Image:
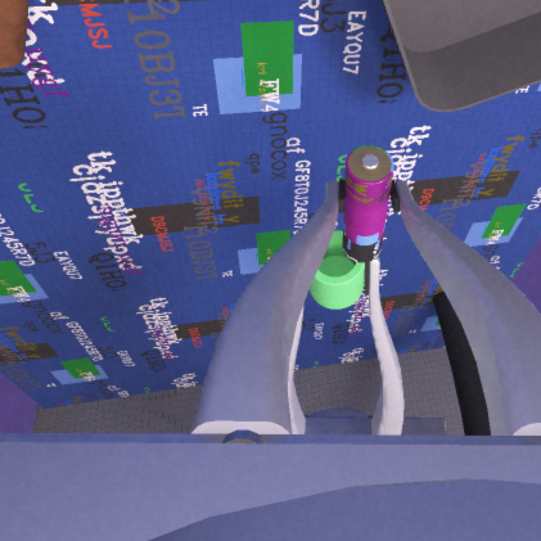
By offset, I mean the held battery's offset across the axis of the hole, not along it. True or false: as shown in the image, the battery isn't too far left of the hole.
True
